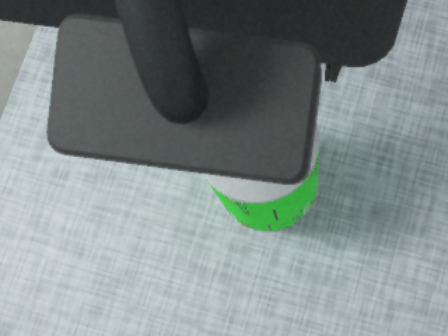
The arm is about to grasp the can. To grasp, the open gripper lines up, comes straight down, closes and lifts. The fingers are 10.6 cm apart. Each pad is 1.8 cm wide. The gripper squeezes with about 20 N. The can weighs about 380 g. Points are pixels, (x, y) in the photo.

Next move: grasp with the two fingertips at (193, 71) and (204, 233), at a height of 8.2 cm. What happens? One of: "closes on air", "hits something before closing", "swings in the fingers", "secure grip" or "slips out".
slips out
